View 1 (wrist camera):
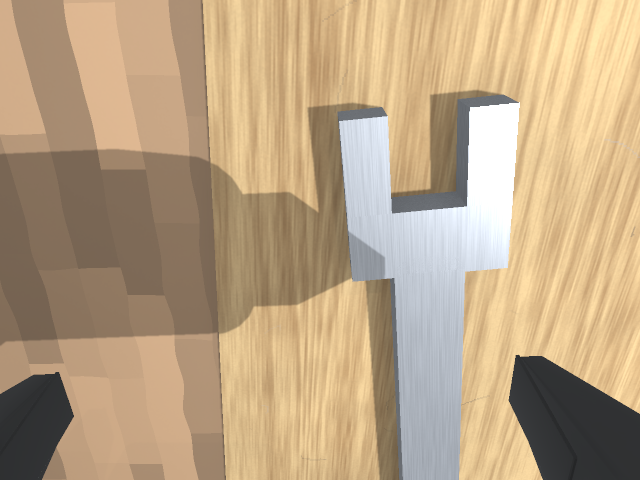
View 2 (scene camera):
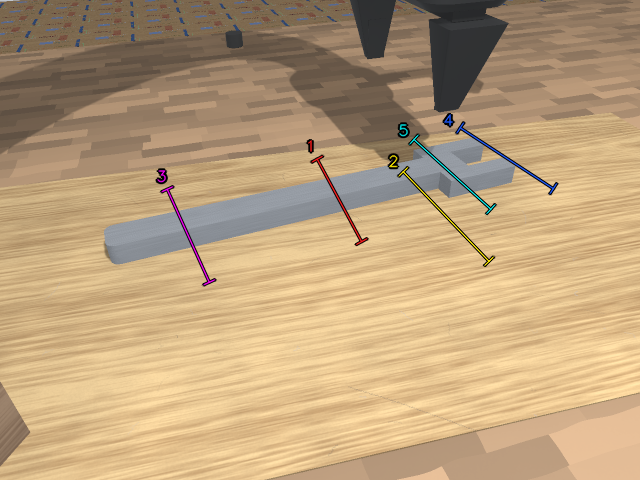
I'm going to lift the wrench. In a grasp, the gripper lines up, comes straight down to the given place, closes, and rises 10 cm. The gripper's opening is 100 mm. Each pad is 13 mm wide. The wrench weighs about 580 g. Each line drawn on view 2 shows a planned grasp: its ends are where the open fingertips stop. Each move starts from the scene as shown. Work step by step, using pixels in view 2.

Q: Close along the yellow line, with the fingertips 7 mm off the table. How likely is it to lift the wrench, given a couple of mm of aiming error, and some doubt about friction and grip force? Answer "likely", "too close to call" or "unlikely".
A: Open fingertips: (403, 171) and (489, 261)
Way in: a finger hits the wrench at (412, 163).
Answer: unlikely

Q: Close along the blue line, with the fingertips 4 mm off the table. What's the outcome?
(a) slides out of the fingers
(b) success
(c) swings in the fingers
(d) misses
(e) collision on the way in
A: Open fingertips: (460, 127) and (553, 188)
Way in: clear.
Between the pads: nothing. They close 6 mm to the side of it.
Answer: d

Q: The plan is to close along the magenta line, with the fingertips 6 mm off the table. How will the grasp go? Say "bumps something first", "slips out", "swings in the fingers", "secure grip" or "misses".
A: Open fingertips: (167, 189) and (209, 282)
Way in: clear.
The fingers overlap it by 6 mm from their tips.
Width at the pads: 21 mm
Once gripped, the pads press on it head-on.
Weight: about 580 g
Center of mass: (338, 193), 95 mm horizontally from the middle of where it's gripped
That's more twist than the pads can resist.
Answer: swings in the fingers

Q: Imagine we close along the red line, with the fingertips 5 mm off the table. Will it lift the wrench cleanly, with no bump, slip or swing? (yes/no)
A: Open fingertips: (317, 159) and (361, 241)
Way in: clear.
The fingers overlap it by 7 mm from their tips.
Width at the pads: 22 mm
Once gripped, the pads press on it about 5° from head-on.
Weight: about 580 g
Center of mass: (338, 193), 1 mm horizontally from the middle of where it's gripped
The pads can hold that.
Answer: yes
